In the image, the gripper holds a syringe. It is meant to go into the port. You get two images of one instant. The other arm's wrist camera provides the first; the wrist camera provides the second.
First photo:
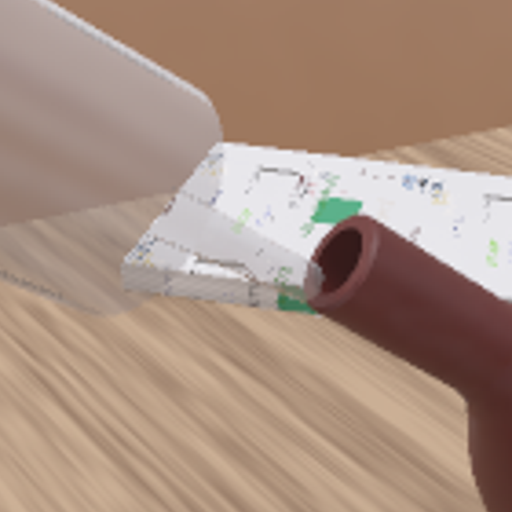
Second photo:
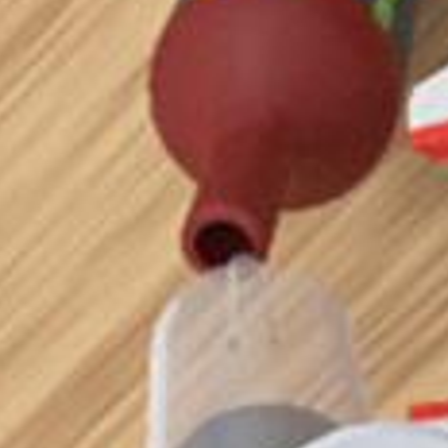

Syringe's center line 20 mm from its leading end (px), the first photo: [151, 205]

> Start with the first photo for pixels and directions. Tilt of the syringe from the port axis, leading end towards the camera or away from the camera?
Away

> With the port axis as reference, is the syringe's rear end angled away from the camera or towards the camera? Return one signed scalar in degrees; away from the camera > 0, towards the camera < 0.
-14
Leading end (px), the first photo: [307, 282]
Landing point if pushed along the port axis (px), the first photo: [324, 292]
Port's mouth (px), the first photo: [337, 260]
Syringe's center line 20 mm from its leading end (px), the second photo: [253, 347]
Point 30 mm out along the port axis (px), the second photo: [171, 405]

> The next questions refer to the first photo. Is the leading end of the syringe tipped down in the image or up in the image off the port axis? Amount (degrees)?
2° up

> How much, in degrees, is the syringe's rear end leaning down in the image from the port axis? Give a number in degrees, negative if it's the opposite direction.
2
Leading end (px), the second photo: [246, 269]
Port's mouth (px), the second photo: [223, 246]
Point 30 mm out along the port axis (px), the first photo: [69, 102]
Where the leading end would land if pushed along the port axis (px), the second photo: [249, 259]
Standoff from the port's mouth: 2 mm
